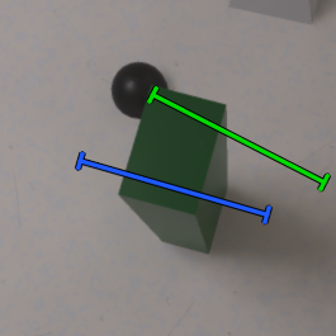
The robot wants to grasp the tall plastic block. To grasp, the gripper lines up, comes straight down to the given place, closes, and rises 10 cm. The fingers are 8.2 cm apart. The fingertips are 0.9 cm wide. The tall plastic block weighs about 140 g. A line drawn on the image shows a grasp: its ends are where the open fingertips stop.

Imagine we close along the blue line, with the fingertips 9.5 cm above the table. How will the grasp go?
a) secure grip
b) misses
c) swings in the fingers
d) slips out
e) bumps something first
a
